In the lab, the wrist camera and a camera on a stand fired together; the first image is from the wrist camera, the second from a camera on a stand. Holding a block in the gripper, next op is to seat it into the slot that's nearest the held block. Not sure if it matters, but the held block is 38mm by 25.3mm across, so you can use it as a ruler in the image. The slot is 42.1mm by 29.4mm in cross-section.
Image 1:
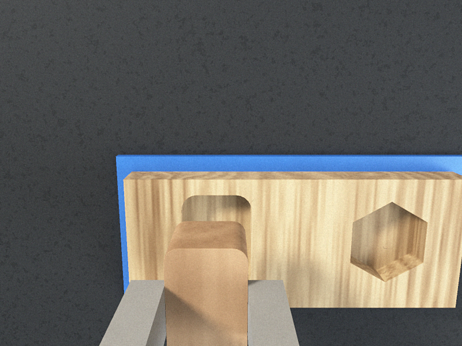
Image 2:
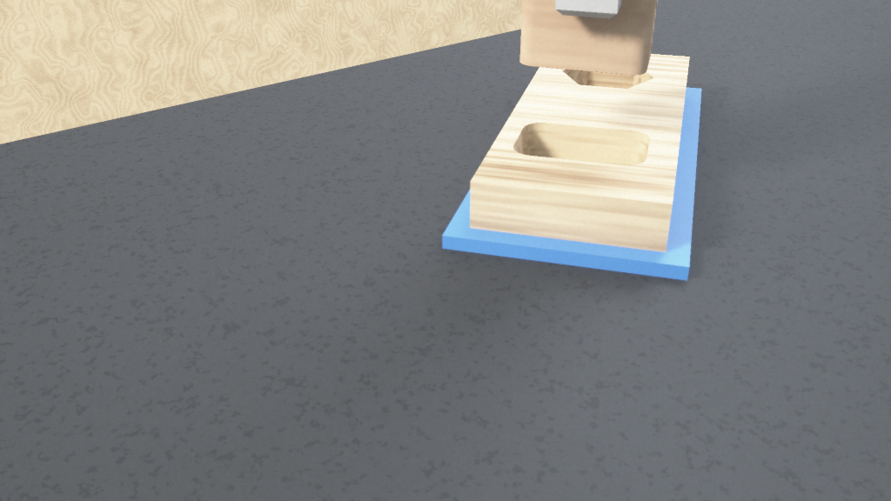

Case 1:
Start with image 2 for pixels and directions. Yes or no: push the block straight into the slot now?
Yes. It's lined up and straight, so slide it straight in.
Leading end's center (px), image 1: [210, 270]
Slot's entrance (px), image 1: [216, 242]
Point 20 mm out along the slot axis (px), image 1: [214, 262]
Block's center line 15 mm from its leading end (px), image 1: [208, 292]
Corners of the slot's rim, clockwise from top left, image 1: [181, 195], [251, 195], [250, 288], [183, 288]
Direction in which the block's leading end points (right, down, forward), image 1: [0.00, -0.23, 0.97]
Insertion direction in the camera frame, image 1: [0.00, -0.22, 0.98]
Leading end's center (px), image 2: [585, 58]
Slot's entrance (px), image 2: [582, 142]
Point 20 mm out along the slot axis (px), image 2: [586, 83]
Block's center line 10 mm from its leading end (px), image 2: [588, 25]
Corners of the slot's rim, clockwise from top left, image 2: [526, 120], [651, 132], [644, 167], [509, 153]
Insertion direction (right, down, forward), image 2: [0.01, 0.87, 0.49]
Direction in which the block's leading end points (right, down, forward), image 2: [0.00, 0.87, 0.49]
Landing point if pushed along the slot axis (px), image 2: [579, 144]
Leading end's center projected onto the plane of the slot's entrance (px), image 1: [213, 241]
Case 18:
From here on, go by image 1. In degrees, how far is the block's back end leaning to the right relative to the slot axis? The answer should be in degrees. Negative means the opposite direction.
0
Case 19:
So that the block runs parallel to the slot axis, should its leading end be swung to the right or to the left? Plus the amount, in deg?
0°
